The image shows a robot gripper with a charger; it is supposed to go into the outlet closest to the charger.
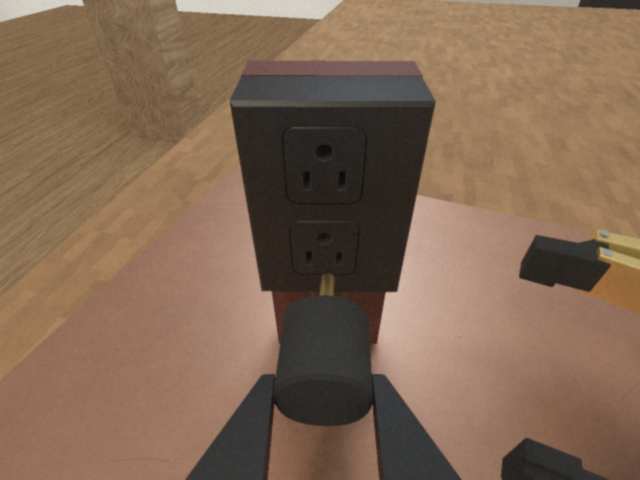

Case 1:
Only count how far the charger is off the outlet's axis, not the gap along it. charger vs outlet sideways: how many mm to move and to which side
1.4 mm, left

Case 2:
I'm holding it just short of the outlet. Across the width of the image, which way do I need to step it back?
To the left.

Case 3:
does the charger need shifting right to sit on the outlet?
no

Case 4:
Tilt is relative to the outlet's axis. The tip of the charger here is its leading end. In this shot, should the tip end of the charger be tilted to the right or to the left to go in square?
It should be tilted to the left.

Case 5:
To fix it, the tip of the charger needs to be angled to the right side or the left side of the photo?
It needs to be angled to the left side.

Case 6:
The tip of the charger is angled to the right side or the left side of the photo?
It is angled to the right side.
